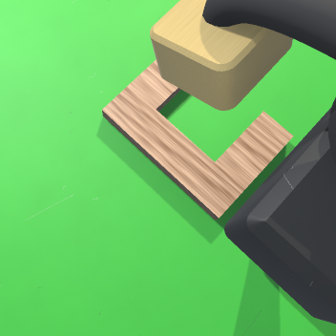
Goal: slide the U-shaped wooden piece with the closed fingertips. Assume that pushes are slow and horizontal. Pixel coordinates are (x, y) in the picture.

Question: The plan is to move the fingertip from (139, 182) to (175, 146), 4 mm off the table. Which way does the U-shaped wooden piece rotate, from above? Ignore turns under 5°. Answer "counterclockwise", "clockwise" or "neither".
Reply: neither
